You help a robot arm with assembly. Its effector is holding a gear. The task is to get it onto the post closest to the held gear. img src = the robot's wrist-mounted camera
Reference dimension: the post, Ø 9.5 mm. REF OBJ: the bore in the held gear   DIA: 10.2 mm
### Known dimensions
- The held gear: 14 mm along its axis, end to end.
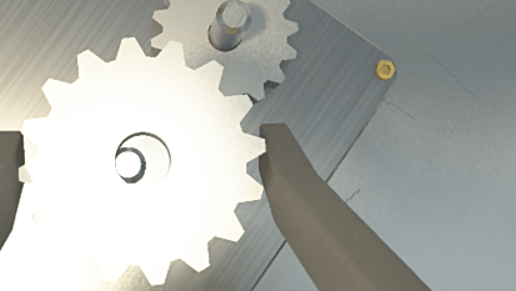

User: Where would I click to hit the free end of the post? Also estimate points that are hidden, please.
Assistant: (127, 164)
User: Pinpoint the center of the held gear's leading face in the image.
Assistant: (142, 162)
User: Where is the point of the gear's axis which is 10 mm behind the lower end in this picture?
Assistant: (142, 160)
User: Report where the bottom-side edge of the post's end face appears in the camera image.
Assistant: (127, 176)
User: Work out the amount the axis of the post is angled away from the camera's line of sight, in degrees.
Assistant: 2.0 degrees
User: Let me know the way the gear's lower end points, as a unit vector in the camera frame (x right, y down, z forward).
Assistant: [-0.04, 0.09, 1.00]
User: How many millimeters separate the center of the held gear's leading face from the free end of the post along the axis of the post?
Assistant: Can't tell exactly from nearly end-on: probably 51 to 76 mm. A look from the side would settle it.
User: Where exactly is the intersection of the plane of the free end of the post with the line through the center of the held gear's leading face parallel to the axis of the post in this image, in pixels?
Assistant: (143, 170)
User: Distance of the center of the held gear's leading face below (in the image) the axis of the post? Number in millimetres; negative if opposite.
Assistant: 1.4
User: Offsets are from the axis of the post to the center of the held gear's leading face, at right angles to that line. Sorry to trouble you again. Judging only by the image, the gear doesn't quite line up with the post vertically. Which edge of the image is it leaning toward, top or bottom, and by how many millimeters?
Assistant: Bottom, 1.4 mm
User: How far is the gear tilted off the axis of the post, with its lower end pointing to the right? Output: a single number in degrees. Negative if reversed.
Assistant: 0.0
